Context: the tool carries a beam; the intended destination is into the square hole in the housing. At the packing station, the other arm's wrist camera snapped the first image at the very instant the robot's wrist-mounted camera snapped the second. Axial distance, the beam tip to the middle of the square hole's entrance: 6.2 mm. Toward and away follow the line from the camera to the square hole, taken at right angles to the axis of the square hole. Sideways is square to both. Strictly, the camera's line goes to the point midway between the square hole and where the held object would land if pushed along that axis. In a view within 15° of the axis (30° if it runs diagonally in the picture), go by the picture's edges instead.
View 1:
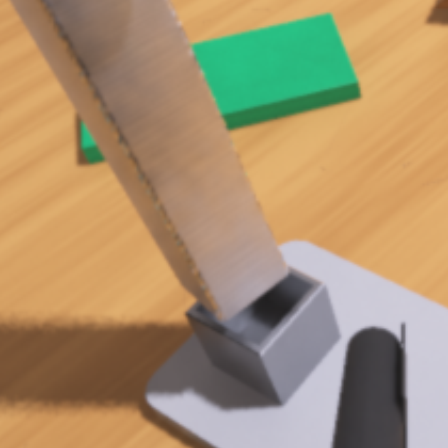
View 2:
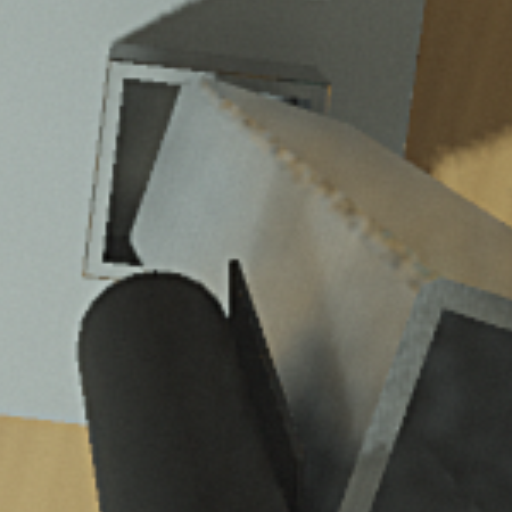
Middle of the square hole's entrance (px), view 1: [255, 297]
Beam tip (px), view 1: [234, 277]
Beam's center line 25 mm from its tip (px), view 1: [195, 201]
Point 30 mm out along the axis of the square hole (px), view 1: [220, 213]
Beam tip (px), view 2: [244, 187]
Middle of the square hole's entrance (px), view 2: [206, 181]
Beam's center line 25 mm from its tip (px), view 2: [280, 225]
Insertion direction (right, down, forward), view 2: [0.04, -0.12, 0.99]
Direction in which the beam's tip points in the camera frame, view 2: [-0.05, -0.13, 0.99]
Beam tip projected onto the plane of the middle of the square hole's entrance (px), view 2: [242, 179]
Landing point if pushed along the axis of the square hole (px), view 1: [241, 293]

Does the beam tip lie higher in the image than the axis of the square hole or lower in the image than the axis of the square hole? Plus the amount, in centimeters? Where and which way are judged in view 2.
0.02 cm higher

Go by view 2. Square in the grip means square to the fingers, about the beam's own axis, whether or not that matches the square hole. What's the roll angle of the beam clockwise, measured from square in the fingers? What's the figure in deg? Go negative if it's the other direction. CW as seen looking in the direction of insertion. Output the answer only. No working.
+20

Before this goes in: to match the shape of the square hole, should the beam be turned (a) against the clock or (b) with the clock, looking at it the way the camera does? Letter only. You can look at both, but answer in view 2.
a

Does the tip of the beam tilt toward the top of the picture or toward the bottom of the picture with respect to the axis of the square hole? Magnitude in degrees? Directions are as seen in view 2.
1° up

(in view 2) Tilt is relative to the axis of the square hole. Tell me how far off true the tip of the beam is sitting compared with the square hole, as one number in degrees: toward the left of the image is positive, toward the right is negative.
5°

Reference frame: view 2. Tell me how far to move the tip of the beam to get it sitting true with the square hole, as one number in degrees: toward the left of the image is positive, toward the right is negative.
-5°
